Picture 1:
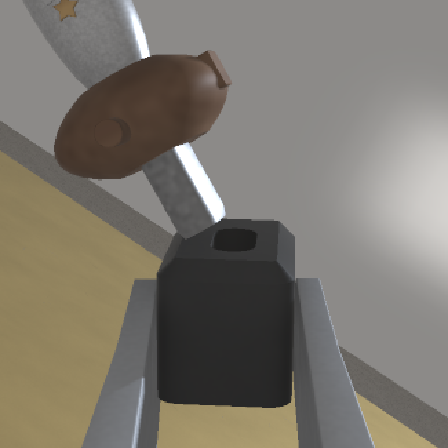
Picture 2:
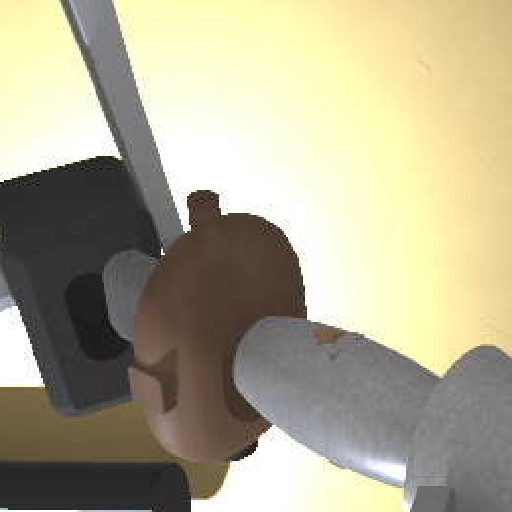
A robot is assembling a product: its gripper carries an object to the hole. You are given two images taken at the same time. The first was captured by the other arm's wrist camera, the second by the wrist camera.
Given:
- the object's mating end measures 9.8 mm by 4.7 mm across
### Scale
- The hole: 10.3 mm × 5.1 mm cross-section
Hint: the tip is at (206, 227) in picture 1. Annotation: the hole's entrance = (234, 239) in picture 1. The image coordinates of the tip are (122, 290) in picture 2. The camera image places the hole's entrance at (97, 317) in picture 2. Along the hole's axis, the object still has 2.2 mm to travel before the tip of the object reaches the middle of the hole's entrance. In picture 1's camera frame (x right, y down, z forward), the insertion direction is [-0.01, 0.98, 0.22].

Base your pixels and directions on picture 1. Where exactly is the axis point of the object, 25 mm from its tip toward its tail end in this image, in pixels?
(96, 32)

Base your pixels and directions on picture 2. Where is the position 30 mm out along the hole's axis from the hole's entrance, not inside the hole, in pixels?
(152, 472)

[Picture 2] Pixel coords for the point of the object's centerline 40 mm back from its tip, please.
(436, 441)

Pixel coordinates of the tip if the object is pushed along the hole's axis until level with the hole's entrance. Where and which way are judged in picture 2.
(118, 281)

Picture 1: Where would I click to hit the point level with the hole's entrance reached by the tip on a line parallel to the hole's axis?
(206, 246)

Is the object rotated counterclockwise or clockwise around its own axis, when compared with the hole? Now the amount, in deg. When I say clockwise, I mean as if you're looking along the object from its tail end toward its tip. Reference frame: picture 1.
clockwise, 6°

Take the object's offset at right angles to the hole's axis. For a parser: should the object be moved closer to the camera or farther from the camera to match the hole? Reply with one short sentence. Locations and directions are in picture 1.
It should be moved farther from the camera.

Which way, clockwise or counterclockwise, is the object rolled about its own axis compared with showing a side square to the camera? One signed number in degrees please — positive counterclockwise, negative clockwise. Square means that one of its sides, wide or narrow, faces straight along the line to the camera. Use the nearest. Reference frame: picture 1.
-15

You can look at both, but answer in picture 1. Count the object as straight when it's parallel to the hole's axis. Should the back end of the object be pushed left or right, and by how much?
Right, 30°

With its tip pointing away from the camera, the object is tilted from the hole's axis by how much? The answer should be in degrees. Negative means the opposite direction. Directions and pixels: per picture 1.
-11

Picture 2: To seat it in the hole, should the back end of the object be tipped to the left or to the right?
left

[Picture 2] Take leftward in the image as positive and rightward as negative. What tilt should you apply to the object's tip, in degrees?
-30°

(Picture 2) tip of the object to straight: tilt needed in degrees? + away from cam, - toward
+11°

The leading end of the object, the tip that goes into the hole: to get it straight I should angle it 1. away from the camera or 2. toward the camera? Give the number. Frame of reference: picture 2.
1
